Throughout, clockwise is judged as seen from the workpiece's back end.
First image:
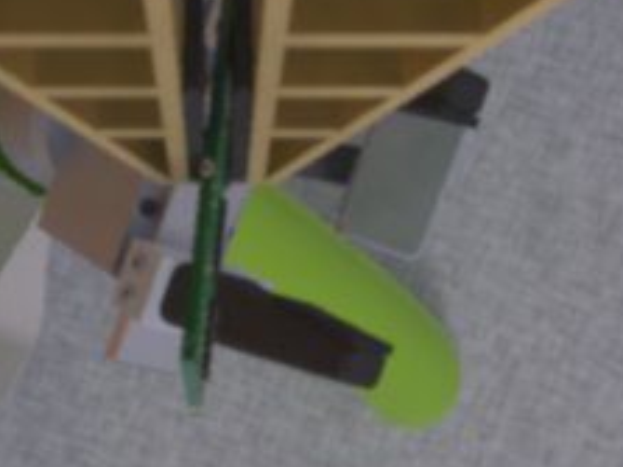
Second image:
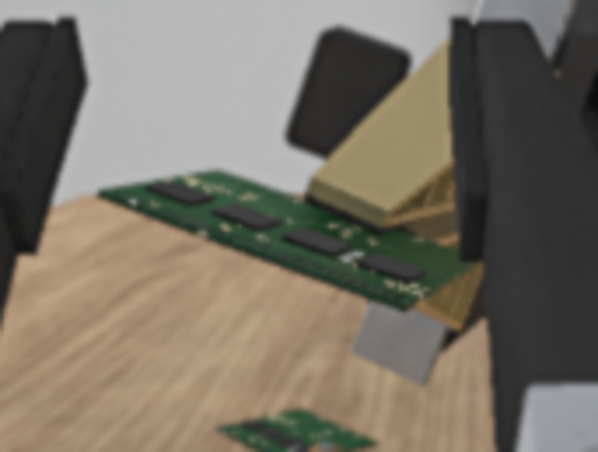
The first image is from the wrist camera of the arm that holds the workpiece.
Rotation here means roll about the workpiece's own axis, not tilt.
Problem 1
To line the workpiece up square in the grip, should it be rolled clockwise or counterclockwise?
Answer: counterclockwise
